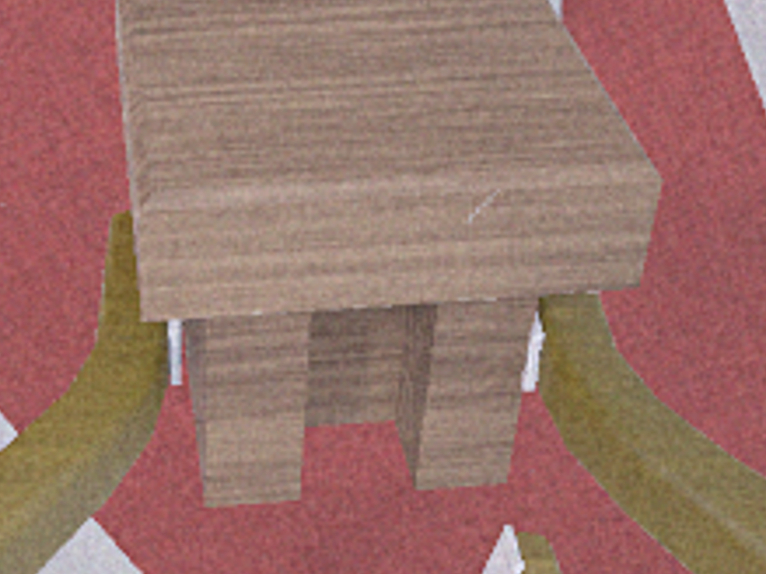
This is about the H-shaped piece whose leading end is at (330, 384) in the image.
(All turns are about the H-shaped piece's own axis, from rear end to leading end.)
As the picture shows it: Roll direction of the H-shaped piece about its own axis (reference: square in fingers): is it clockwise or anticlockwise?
Anticlockwise
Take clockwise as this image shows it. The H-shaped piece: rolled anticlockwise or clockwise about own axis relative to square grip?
Anticlockwise
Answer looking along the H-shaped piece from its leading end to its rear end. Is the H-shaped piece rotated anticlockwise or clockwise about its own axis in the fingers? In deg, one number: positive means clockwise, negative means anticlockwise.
6.8
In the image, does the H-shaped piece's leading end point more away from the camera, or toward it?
Away
